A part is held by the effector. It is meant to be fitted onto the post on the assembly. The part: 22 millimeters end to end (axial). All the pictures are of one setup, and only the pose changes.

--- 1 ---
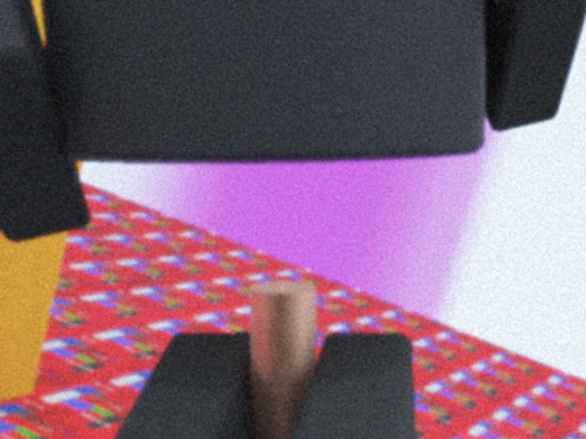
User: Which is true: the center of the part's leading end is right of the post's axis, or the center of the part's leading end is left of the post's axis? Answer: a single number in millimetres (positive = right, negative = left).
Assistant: -0.1
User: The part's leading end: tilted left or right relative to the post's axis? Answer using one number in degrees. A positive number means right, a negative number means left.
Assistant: +2.4
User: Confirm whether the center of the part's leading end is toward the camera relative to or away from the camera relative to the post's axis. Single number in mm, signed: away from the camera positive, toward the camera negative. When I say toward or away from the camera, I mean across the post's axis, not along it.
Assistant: +3.3

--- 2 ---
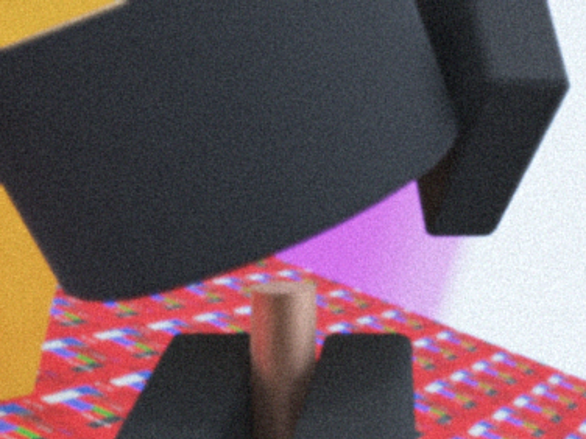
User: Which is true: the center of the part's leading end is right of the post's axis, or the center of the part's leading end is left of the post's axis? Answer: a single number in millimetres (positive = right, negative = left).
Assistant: -1.6
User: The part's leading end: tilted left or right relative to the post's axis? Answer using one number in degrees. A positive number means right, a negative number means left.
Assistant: +23.3
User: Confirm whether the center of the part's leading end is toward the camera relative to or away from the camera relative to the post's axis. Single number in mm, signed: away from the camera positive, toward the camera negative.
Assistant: +0.4

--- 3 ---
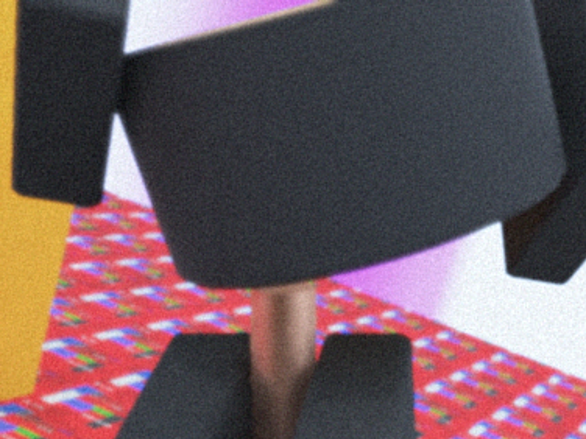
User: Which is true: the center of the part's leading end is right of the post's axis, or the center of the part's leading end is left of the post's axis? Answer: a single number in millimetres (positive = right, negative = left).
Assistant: +9.3
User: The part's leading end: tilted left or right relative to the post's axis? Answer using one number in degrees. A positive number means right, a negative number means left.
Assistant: +16.7
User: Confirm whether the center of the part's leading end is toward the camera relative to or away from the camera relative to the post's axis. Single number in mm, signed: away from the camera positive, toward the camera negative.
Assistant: +4.1

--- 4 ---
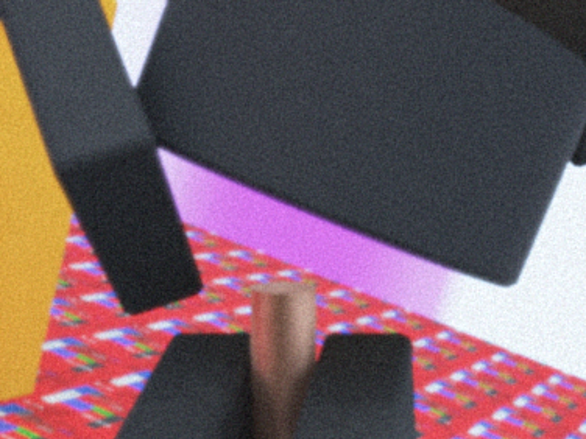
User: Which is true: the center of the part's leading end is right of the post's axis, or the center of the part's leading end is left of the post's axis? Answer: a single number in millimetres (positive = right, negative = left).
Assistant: +4.4
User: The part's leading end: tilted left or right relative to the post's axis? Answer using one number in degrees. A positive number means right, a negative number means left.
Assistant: -21.7
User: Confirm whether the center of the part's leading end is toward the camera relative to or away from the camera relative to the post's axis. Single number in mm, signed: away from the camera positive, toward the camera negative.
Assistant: +1.1

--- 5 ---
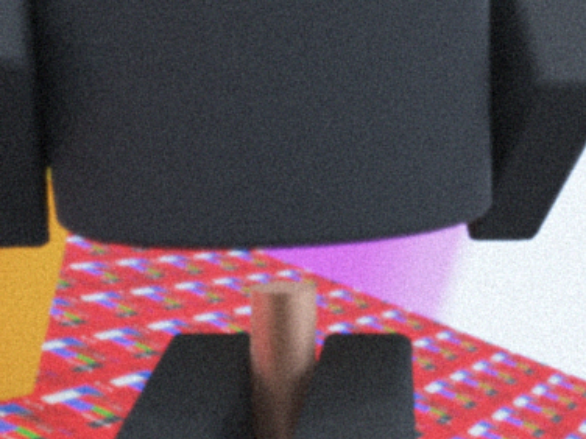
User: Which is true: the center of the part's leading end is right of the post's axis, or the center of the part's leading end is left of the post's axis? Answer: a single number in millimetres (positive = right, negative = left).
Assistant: 0.0
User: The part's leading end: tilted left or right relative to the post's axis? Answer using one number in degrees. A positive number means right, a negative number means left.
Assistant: +3.2
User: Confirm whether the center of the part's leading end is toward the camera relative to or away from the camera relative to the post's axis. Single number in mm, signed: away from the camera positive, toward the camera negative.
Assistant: -0.1
